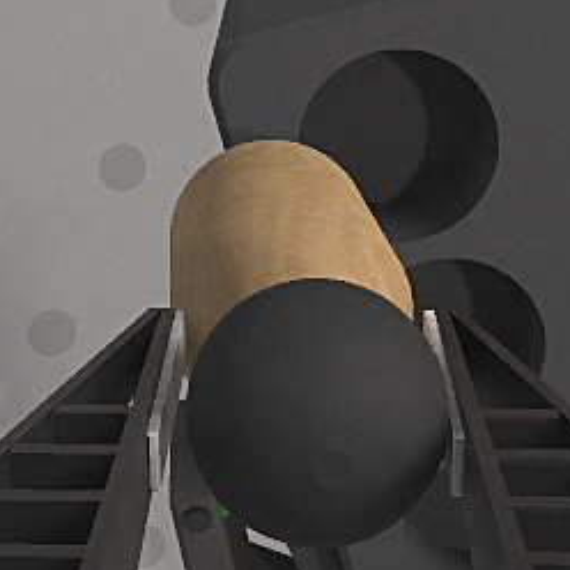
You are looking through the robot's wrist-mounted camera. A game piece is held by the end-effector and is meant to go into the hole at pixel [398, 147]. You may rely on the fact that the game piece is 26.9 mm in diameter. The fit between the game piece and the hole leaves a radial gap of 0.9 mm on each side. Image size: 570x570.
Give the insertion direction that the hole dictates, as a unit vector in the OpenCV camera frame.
[0.03, -0.25, 0.97]
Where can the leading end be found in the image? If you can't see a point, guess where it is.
(269, 236)
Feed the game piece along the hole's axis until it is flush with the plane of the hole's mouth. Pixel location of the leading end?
(270, 206)
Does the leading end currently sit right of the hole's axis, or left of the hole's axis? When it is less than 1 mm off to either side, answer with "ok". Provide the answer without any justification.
left
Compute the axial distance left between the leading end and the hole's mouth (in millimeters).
13.5 mm
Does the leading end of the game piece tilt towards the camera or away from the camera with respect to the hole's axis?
away
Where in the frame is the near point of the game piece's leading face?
(254, 144)
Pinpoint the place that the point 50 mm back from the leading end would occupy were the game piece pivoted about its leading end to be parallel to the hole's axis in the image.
(267, 407)
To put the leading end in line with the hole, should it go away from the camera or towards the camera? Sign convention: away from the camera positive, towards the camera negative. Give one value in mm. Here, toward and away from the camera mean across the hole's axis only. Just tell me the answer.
-5.9
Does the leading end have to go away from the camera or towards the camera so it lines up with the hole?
towards
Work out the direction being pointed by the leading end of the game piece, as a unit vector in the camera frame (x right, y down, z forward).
[-0.05, -0.20, 0.98]
